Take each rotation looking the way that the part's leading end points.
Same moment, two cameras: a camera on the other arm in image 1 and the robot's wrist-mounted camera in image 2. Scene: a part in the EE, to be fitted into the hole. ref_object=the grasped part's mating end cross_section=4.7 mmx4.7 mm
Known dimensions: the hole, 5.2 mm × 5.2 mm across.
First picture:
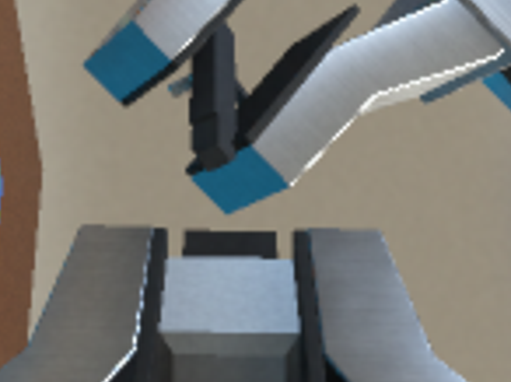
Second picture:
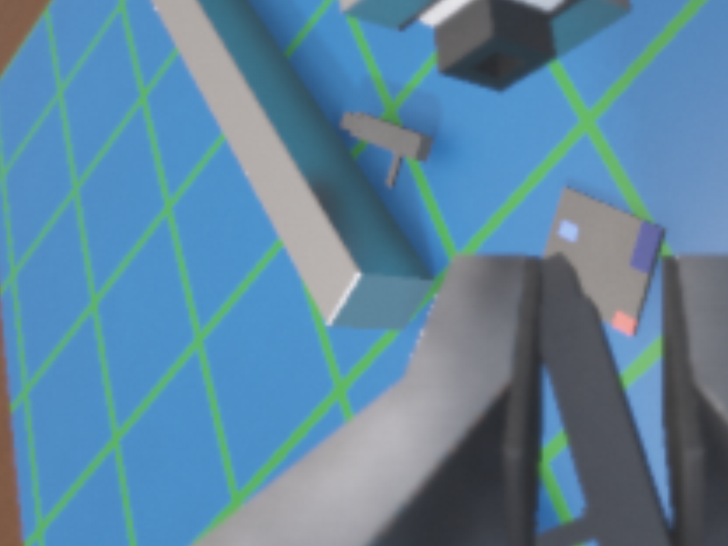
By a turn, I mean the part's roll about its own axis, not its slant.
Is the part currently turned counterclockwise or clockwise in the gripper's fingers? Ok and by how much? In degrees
Counterclockwise, 16°
